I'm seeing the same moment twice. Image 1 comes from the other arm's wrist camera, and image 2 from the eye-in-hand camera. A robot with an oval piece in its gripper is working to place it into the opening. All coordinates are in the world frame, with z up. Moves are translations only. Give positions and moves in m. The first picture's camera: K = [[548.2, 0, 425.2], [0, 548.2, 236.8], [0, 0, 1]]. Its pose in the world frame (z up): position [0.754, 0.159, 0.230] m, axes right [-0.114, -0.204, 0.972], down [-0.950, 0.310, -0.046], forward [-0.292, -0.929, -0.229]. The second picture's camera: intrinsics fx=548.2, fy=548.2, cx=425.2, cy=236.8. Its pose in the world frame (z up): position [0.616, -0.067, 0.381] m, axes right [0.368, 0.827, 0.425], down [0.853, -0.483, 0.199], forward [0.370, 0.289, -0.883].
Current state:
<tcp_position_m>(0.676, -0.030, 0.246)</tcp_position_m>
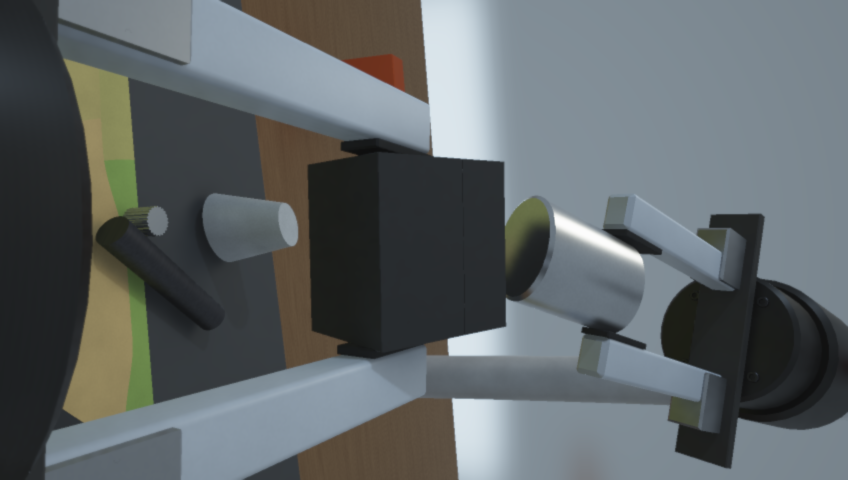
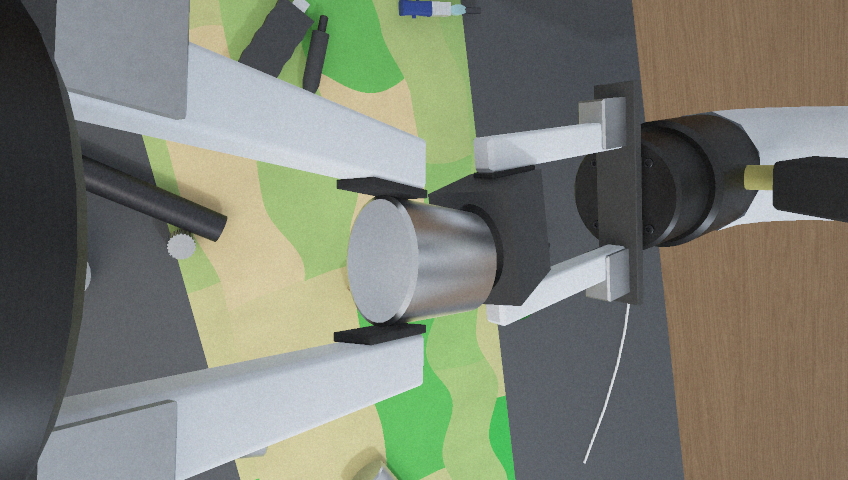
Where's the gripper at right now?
(0.676, -0.030, 0.246)
